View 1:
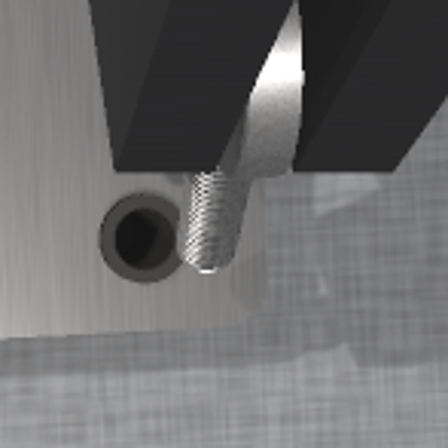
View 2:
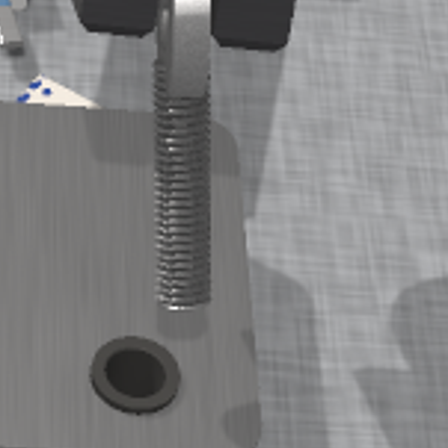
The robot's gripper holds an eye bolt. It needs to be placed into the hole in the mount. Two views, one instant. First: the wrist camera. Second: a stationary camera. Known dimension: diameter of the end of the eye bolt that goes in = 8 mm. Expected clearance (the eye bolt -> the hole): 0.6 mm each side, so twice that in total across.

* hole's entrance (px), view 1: (145, 239)

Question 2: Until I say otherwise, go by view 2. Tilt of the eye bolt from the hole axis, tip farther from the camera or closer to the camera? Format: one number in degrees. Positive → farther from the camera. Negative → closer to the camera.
-29

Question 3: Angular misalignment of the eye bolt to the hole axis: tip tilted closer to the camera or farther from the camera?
closer

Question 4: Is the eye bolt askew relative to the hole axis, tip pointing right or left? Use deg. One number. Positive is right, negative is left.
17
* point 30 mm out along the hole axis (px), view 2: (175, 245)
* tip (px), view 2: (183, 302)
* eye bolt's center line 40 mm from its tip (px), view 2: (180, 21)
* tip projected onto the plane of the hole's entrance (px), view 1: (168, 239)
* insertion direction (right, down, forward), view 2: [-0.06, 0.53, 0.85]
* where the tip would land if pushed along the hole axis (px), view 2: (159, 375)
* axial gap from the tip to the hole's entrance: 1.8 cm
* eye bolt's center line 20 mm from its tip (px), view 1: (219, 168)
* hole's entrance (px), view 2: (136, 372)
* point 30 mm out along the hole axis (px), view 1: (206, 253)
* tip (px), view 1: (205, 247)

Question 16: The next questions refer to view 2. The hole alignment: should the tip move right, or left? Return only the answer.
left

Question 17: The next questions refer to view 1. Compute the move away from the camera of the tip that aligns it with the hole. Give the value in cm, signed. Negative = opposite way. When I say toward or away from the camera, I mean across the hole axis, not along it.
-0.4
